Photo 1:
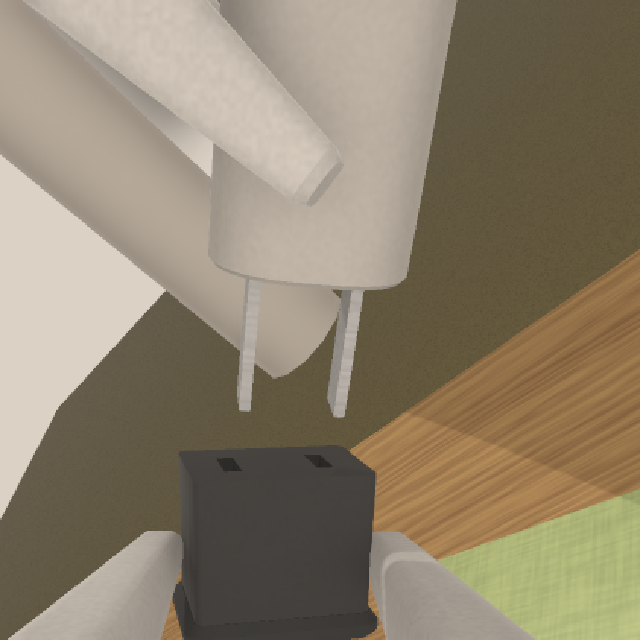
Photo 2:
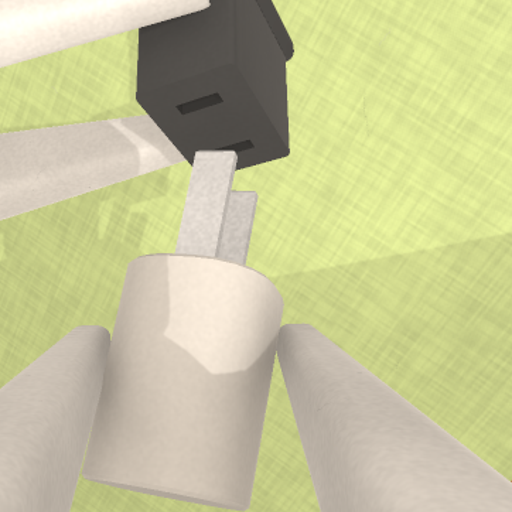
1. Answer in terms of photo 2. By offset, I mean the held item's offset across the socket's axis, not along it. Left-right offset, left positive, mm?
-2 mm
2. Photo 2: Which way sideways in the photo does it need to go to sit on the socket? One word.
left
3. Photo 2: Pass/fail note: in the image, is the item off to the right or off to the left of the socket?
Off to the right
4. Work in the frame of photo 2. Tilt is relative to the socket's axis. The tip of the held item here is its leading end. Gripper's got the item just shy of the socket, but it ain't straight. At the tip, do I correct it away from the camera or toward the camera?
Away
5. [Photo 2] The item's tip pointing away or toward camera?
toward
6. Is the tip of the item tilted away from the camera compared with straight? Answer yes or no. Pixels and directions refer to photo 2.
no
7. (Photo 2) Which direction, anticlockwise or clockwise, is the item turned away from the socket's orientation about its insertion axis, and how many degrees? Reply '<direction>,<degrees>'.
clockwise,8
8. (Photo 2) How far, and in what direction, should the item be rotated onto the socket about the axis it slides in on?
8 degrees counterclockwise
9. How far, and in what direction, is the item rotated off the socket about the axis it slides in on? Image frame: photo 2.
8 degrees clockwise
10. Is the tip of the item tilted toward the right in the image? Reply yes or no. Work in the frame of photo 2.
yes
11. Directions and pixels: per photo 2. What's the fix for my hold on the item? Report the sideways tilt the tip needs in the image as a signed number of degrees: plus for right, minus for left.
-11°
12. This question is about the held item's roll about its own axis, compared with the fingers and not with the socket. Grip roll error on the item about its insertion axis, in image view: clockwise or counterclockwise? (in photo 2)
counterclockwise
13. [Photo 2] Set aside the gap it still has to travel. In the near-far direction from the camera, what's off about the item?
It's too far from the camera.
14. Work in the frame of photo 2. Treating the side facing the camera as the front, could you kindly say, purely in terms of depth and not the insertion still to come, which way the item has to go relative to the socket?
Toward the front
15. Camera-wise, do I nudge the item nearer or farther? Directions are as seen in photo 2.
nearer
